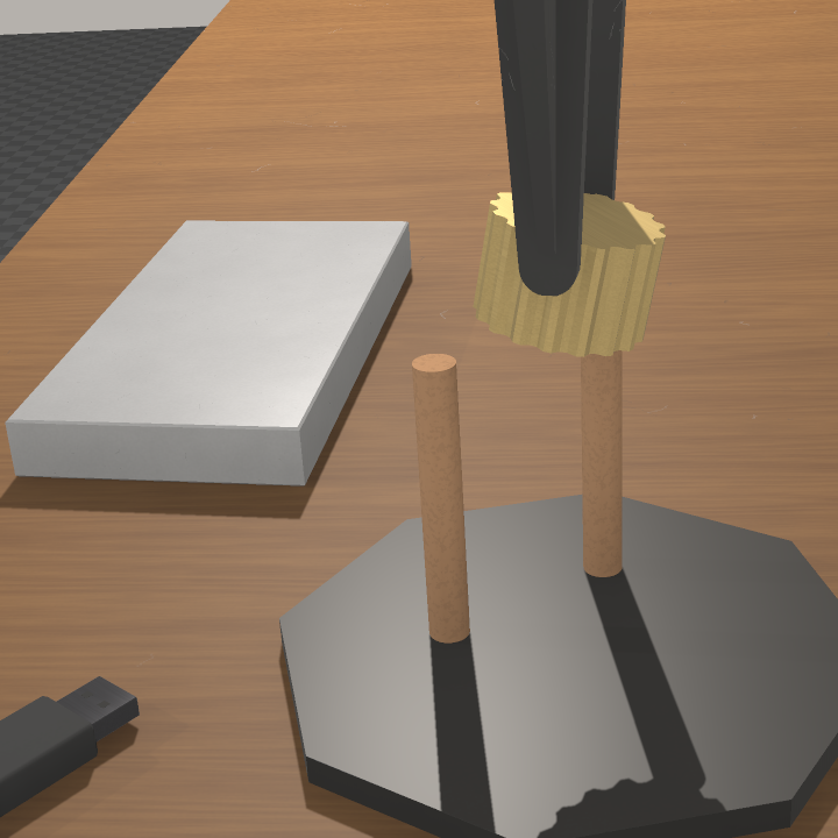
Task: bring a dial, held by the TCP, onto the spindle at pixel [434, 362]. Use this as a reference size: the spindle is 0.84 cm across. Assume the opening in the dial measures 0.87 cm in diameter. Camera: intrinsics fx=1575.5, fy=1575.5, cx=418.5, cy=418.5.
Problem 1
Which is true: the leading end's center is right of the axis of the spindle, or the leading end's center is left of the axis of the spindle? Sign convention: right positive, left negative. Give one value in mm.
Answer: 24.0

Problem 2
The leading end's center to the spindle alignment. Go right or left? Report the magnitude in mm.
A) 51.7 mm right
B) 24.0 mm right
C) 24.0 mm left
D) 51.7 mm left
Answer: C

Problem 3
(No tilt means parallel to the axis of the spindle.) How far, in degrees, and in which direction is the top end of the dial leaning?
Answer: 11° to the right

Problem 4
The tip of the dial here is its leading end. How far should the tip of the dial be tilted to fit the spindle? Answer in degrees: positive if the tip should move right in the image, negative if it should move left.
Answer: +11°

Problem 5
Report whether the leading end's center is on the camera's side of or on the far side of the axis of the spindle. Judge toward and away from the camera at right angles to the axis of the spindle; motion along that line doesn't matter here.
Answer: Far side
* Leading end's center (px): [558, 320]
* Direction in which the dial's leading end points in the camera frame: [-0.14, 0.89, 0.44]
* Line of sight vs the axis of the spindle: 66°
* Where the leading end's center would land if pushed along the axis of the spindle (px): [558, 336]
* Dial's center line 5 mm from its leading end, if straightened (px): [557, 296]
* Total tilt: 11°
